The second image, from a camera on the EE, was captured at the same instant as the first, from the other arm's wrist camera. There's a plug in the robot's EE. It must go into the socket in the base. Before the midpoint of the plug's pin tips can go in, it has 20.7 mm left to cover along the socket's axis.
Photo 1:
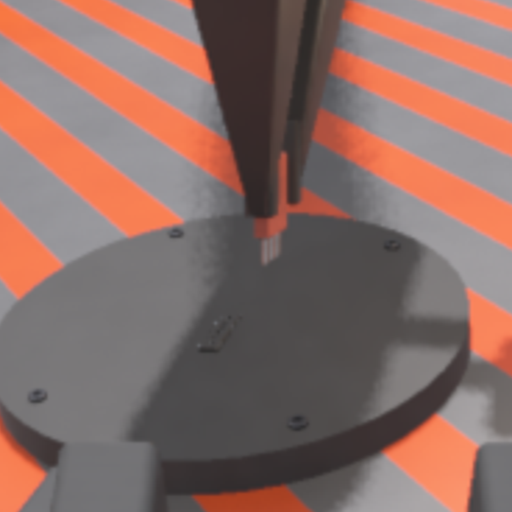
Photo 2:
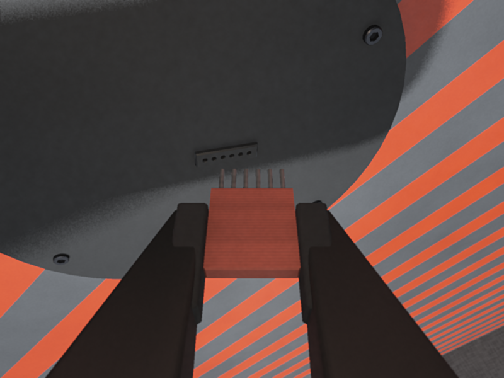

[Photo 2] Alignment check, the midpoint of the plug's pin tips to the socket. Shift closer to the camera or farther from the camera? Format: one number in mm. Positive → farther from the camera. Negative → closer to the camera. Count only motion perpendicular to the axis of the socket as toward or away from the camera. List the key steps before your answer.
Photo 2: tip at [252, 170], socket at [227, 156]
Photo 1: tip at [270, 259], socket at [219, 329]
Let g be the gap along the axis, d the offset away from photo 2's camera, and s the offset to the right in photo 2
s ≈ 4.3 mm
In photo 2 it looks 4.5 mm out along the axis: 0.73 g + 0.68 d - 0.02 s = 4.5
In photo 1 it looks 14.7 mm across the axis (right is positive): -0.99 d - 0.13 s = 14.7
Solving: g = 20.6 mm, d = -15.4 mm
Final answer: 15.4
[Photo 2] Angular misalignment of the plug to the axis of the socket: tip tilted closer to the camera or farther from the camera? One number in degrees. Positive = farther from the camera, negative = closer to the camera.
6
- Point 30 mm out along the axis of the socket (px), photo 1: [203, 222]
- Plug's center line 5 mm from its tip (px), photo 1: [270, 238]
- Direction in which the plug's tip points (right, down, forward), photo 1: [-0.01, 0.96, 0.29]
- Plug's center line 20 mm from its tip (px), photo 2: [252, 250]
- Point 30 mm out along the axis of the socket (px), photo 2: [261, 246]
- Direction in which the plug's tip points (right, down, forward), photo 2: [0.00, -0.75, 0.66]
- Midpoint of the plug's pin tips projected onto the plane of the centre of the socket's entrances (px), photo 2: [227, 110]
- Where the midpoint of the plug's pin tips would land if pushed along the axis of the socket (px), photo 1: [279, 333]
